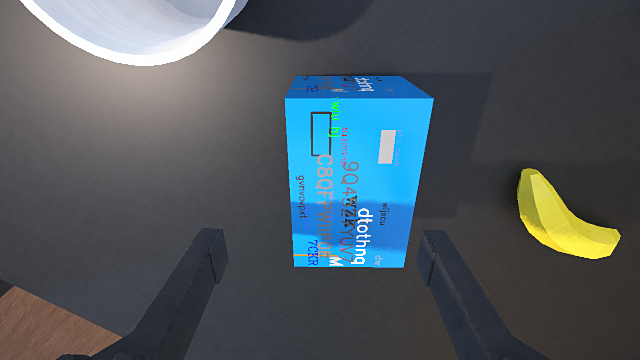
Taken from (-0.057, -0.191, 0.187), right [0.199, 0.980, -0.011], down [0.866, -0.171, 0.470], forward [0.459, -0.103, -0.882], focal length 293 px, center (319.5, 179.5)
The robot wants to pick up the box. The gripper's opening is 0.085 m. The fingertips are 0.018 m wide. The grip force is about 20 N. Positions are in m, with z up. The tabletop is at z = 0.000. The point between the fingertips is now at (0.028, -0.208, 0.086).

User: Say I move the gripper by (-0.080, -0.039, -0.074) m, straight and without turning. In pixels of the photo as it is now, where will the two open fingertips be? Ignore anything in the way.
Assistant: (149, 56) and (302, 56)

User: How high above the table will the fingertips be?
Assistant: 0.012 m

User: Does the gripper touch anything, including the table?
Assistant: Yes

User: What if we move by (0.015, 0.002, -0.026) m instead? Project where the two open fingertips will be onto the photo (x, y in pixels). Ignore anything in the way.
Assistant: (252, 233) and (408, 234)

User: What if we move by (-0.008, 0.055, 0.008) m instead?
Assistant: (346, 222) and (568, 224)

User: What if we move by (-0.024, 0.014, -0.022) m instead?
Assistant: (250, 169) and (434, 170)
